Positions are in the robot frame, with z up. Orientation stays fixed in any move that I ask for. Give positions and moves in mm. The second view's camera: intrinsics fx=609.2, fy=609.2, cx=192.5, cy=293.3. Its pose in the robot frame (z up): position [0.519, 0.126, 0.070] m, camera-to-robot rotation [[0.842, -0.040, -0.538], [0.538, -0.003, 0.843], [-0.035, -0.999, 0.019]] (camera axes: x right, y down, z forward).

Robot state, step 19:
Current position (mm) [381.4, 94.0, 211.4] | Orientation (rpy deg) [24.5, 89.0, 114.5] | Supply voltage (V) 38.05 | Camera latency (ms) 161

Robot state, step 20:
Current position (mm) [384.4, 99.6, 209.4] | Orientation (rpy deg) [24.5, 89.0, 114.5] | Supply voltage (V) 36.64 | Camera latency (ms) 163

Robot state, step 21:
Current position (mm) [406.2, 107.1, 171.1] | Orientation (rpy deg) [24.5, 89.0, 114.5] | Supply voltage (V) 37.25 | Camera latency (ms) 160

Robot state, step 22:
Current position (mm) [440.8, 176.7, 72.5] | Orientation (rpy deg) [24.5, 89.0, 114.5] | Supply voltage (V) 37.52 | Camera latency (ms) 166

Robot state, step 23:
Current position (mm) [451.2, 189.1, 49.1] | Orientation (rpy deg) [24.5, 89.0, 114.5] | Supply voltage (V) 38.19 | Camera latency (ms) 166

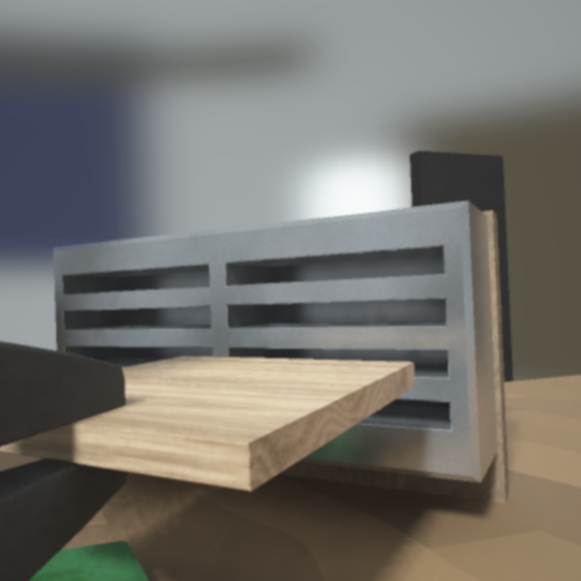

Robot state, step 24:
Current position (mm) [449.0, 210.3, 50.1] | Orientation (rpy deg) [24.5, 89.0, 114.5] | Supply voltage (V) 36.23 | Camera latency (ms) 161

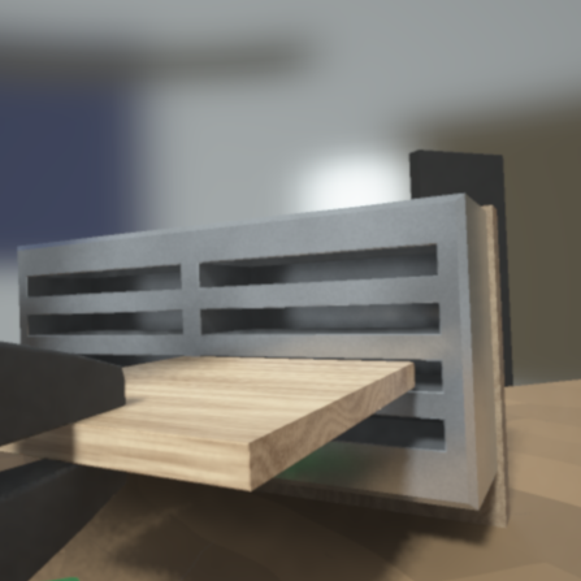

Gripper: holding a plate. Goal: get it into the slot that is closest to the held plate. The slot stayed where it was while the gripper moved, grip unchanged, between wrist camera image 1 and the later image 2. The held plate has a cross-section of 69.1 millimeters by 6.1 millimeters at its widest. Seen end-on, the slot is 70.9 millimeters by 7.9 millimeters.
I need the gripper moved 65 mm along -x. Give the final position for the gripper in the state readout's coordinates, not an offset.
[384.0, 210.3, 50.1]
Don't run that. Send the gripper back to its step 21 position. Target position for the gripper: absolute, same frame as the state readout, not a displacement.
[406.2, 107.1, 171.1]
